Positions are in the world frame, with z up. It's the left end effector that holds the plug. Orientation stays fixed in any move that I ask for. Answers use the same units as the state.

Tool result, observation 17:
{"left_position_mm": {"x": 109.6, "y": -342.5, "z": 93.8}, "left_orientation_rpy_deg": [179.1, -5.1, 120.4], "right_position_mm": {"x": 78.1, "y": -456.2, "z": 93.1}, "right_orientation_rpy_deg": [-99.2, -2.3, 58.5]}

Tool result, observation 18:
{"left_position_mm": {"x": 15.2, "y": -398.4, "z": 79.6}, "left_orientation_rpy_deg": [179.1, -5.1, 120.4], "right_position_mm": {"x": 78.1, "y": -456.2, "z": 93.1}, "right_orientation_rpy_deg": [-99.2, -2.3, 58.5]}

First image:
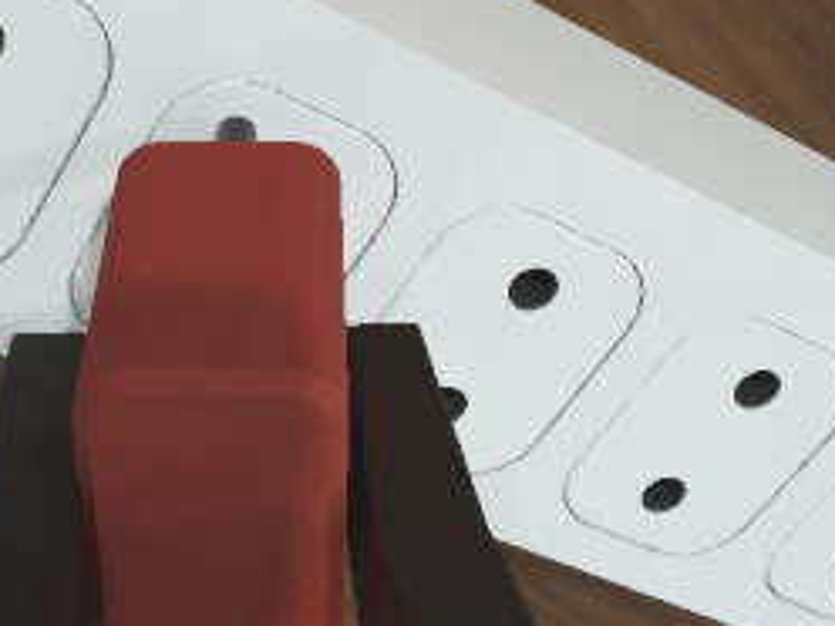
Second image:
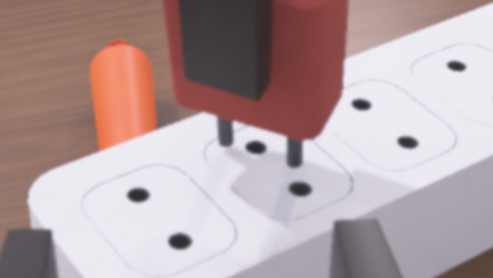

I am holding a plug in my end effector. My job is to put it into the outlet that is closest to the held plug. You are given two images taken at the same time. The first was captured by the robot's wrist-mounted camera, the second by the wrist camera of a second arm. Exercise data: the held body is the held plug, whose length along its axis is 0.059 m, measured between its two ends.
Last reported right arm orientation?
[-99.2, -2.3, 58.5]

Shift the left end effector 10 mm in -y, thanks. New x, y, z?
{"x": 15.2, "y": -408.4, "z": 79.6}

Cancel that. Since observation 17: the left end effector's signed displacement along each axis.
{"x": -94.4, "y": -55.9, "z": -14.2}
